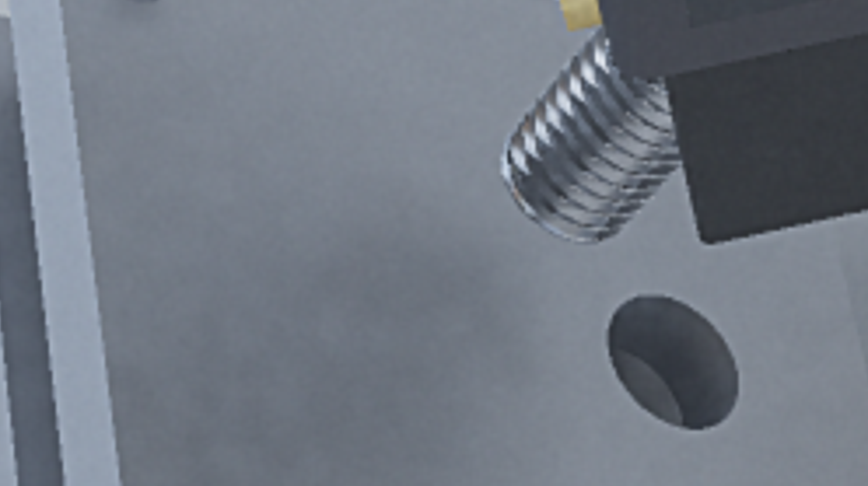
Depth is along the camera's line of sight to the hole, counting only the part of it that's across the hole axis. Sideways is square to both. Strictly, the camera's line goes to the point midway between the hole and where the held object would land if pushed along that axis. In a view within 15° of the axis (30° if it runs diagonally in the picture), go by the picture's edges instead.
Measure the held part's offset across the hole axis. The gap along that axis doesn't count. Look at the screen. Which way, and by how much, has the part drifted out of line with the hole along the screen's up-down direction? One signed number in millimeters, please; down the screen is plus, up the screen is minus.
-13.8 mm
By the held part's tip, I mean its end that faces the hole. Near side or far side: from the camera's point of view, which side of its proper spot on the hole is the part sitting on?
Near side
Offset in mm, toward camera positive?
3.9 mm
